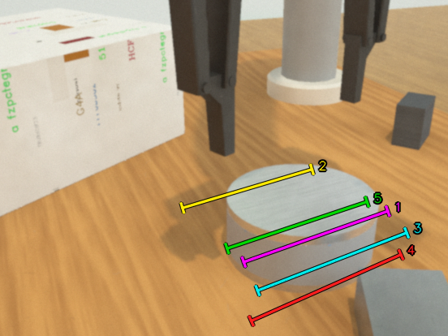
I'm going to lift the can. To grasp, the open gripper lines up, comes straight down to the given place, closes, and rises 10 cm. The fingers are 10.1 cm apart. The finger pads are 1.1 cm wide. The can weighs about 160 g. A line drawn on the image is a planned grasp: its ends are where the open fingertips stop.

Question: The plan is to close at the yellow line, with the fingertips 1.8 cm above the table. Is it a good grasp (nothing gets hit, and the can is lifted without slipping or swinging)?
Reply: No
